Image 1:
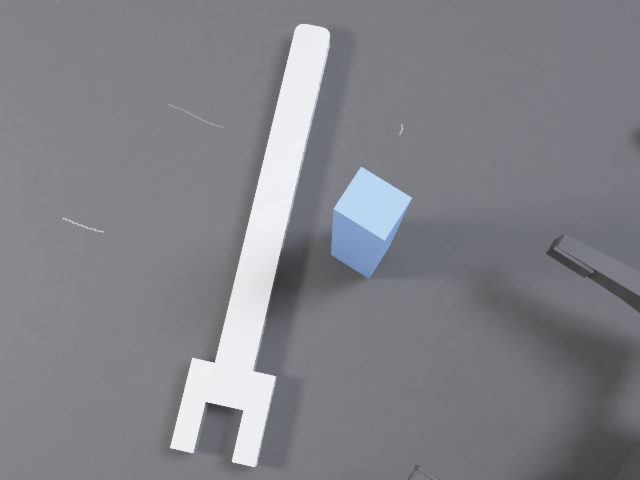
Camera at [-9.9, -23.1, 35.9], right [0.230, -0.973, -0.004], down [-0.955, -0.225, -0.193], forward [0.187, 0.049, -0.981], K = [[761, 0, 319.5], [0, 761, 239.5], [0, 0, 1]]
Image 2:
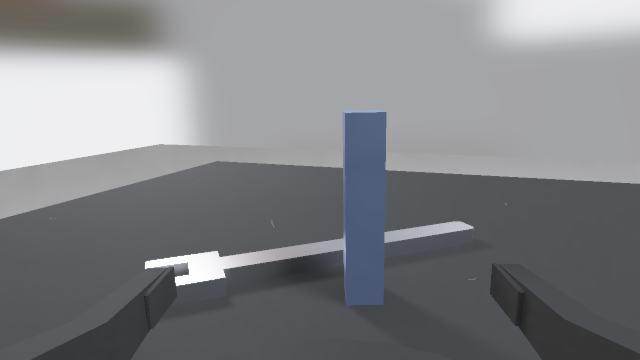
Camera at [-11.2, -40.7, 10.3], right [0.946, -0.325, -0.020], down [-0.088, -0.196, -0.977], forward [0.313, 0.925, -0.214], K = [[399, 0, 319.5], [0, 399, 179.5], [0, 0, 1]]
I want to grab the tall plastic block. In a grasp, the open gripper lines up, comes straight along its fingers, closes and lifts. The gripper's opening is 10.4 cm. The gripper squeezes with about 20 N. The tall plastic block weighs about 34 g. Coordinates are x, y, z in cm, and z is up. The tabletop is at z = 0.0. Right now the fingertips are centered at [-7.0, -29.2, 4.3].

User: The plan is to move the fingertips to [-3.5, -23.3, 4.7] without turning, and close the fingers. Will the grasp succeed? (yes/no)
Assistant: yes
